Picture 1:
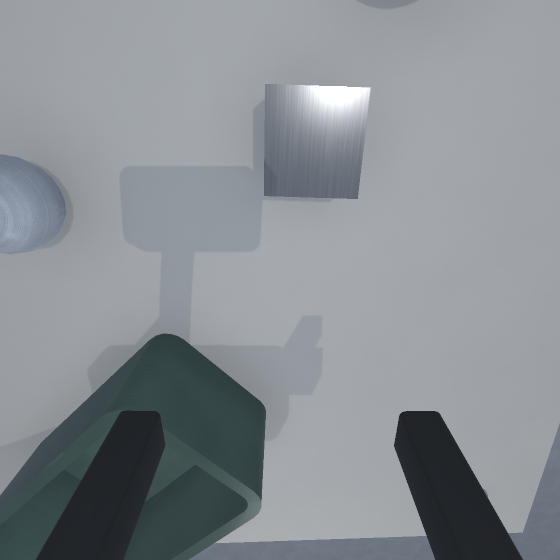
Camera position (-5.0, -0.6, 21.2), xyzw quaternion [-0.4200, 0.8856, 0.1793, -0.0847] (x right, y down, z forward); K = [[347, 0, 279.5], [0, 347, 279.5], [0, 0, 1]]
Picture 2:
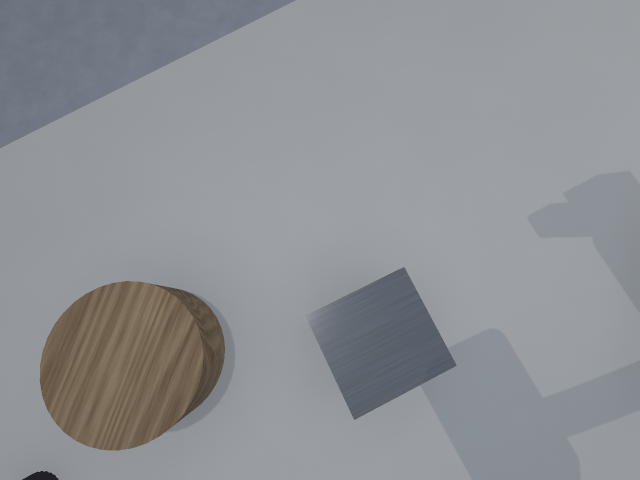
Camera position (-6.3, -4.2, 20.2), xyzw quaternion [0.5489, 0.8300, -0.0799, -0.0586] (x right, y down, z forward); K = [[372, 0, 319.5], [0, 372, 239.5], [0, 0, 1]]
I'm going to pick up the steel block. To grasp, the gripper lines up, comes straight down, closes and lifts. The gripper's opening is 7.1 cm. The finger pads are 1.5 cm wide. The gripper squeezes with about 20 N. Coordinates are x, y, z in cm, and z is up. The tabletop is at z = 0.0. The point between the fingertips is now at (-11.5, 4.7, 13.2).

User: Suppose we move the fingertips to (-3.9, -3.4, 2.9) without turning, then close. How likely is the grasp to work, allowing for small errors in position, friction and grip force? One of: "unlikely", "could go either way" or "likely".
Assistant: unlikely
